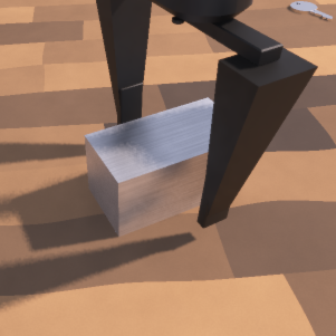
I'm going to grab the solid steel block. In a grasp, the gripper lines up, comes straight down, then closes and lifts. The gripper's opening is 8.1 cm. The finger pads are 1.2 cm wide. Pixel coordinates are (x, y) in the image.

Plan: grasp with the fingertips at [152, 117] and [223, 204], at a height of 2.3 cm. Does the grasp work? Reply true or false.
true
